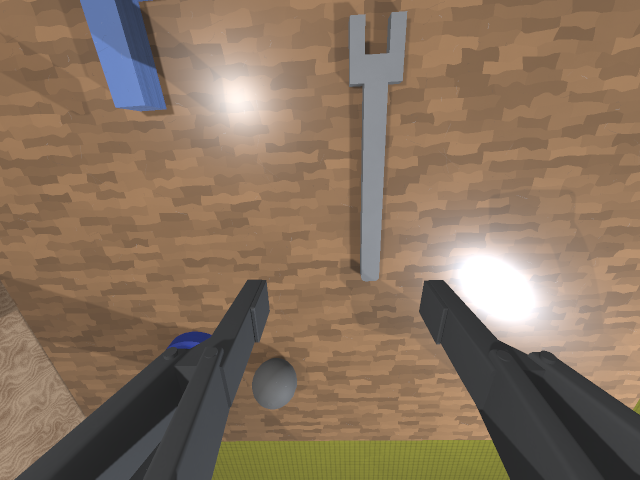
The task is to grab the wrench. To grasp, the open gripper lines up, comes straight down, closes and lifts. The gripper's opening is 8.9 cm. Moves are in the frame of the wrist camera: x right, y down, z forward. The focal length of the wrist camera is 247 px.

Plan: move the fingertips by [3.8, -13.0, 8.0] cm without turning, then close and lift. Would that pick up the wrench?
Yes.

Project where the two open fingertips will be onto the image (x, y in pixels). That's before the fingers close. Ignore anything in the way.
[328, 133] and [427, 132]

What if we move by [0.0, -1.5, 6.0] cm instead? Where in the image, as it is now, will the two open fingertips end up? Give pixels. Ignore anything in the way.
[283, 261] and [391, 261]

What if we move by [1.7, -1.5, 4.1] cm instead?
[302, 263] and [421, 263]
